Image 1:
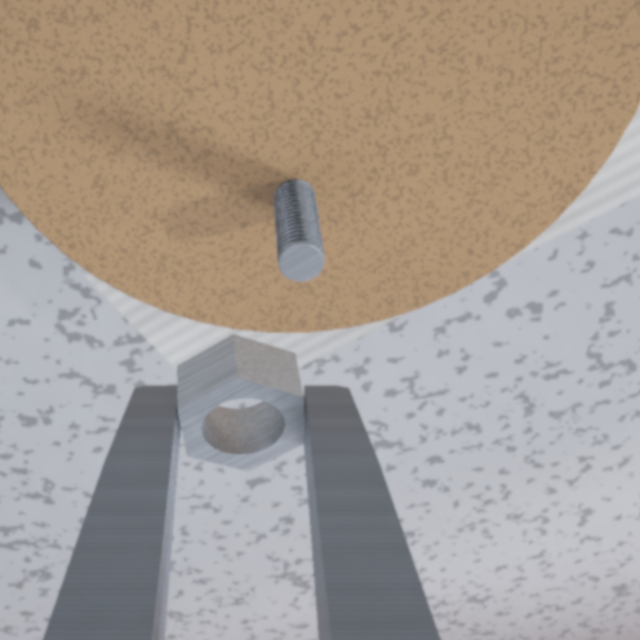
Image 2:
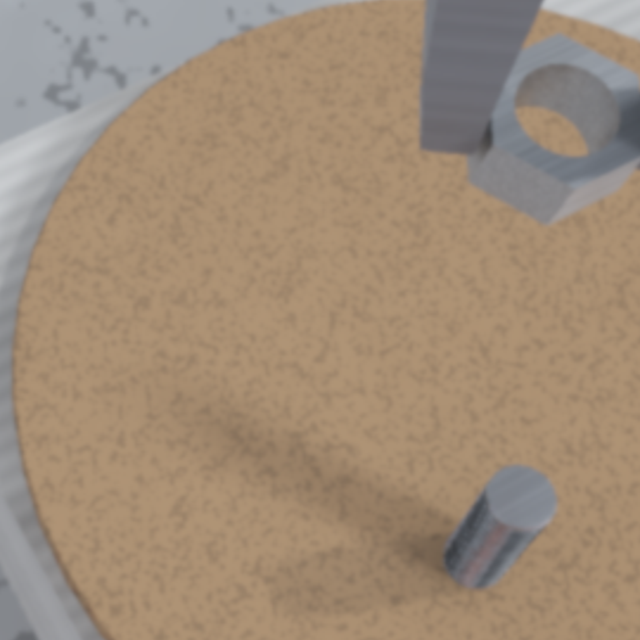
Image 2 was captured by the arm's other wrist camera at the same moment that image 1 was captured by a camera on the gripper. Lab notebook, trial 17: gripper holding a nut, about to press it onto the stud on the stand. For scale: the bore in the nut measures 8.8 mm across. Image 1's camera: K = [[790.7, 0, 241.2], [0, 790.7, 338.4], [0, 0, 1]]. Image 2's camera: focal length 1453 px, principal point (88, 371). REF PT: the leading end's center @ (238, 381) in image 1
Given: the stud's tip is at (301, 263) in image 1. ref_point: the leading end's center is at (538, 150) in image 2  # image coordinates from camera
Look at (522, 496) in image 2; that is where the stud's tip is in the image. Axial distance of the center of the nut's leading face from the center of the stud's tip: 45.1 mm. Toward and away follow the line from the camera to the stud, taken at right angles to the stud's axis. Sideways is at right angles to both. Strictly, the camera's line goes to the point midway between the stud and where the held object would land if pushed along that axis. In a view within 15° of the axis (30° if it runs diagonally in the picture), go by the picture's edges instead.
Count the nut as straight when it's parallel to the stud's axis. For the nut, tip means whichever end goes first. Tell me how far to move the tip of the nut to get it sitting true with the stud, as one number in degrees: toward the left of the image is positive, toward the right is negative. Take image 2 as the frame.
-5°

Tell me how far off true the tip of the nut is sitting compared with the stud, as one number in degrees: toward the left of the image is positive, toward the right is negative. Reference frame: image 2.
5°

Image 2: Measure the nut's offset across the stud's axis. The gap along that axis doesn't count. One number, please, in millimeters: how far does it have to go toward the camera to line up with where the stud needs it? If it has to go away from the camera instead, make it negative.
+7.7 mm

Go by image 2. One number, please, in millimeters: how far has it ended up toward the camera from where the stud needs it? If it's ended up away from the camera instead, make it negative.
-7.7 mm
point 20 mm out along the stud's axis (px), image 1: (309, 338)
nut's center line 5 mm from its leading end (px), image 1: (242, 414)
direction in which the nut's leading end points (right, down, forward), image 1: [-0.07, -0.67, 0.74]
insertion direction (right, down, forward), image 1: [0.00, -0.63, 0.78]
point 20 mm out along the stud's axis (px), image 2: (576, 426)
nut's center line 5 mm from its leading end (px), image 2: (559, 120)
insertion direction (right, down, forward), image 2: [0.01, 0.42, 0.91]
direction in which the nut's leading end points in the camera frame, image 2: [-0.06, 0.36, 0.93]
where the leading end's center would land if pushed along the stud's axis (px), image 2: (429, 371)
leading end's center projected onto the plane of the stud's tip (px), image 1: (239, 186)
